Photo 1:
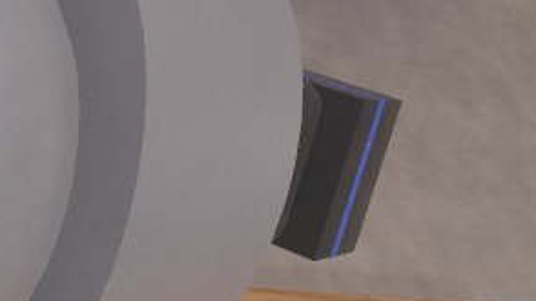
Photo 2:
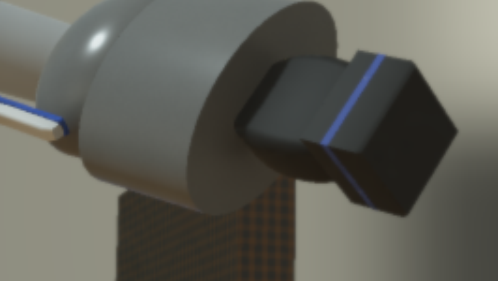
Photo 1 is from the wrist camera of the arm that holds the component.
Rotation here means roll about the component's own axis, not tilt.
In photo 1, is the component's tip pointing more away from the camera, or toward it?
Away
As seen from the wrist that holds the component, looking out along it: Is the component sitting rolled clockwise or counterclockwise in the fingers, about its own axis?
Clockwise
